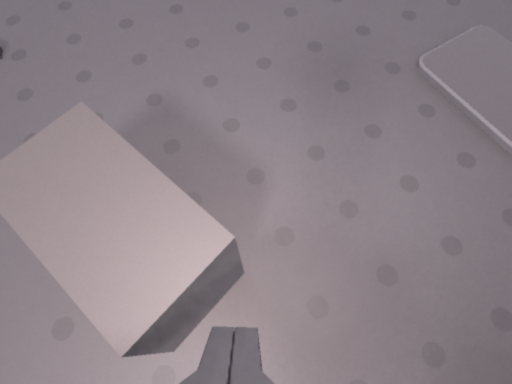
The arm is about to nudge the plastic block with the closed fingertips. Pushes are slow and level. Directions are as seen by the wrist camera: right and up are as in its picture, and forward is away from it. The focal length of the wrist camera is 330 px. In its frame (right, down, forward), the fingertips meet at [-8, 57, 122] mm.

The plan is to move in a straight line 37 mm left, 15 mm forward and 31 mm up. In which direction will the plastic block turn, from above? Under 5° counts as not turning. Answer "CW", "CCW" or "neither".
neither

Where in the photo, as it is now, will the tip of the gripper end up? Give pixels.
[147, 255]
